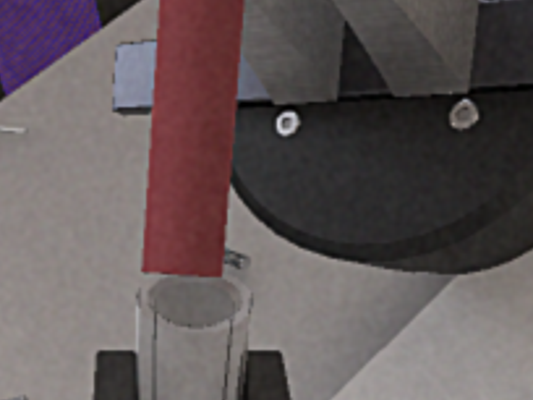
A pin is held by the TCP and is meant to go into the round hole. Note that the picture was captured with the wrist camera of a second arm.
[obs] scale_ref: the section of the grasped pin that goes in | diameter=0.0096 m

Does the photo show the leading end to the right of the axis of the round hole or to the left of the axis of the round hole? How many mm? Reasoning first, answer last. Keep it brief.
Leading end at [181, 274], round hole at [194, 298]
Gap along the axis ≈ 3.2 mm
Pushed straight in, it lands at [180, 297]
Its miss has a component of 13.6 px to the left
Scale that way ≈ 8.23 px/mm
Offset = 13.6 / 8.23 = 1.7 mm
=> 1.7 mm left

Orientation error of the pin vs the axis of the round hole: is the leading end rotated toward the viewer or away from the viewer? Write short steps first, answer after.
If it were straight, the pin would be seen about 57° from end-on
It's seen about 91° from end-on
Its back end leans 91 - 57 = 34° away from the viewer, so its leading end points toward the viewer
=> toward

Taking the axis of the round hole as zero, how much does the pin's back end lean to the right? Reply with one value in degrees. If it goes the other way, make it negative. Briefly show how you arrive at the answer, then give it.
Leading end at [181, 274]
20 mm back along its center line: [194, 99]
If it were straight, that would be at [189, 107]
The difference has a component of 4.5 px to the right
At about 9.23 px/mm, that's 4.5 / 9.23 = 0.5 mm
Its back end leans asin(0.5 / 20) = 1° that way, so its leading end points to the left
=> +1
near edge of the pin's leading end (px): [182, 274]
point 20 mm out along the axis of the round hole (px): [203, 138]
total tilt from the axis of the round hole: 33°
